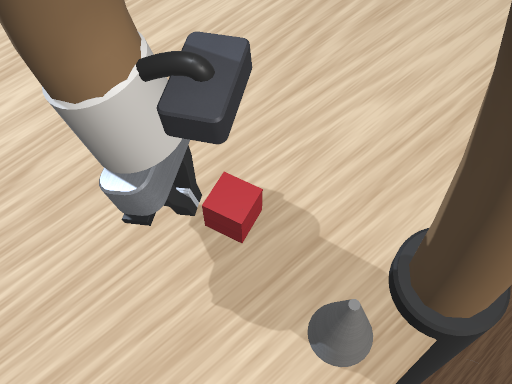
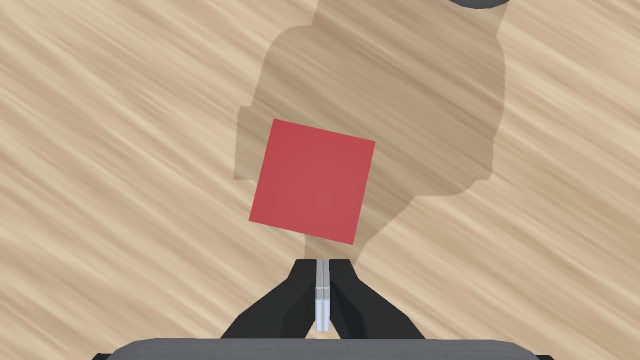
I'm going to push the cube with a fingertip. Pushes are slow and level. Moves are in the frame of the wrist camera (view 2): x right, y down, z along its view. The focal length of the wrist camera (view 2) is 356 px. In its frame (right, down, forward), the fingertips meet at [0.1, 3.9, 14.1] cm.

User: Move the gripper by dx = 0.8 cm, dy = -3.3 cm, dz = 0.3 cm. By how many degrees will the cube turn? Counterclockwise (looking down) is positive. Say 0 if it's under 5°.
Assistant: 28

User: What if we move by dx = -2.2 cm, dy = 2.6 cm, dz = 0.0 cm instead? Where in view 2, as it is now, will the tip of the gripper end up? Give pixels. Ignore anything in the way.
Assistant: [268, 344]
